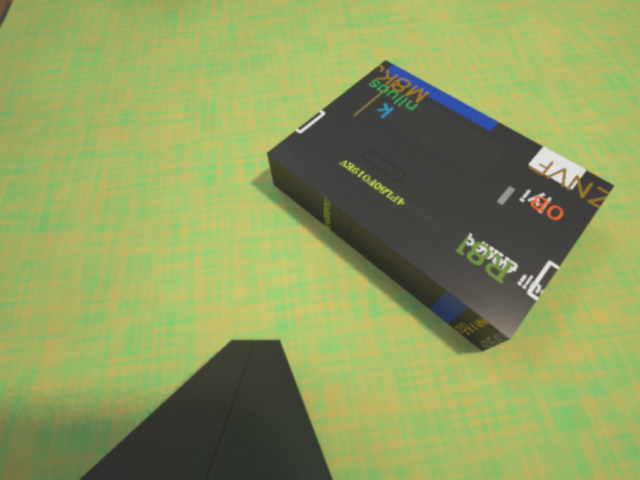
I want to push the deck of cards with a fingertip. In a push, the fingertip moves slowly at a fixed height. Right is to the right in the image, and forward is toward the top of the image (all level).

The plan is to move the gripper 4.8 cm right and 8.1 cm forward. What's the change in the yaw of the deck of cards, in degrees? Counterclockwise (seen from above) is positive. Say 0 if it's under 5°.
-33

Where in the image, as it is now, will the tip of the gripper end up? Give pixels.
(397, 144)

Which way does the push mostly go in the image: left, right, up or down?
up

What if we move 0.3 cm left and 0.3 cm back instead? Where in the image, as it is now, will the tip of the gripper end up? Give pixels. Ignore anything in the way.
(248, 371)

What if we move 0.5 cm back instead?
(257, 377)
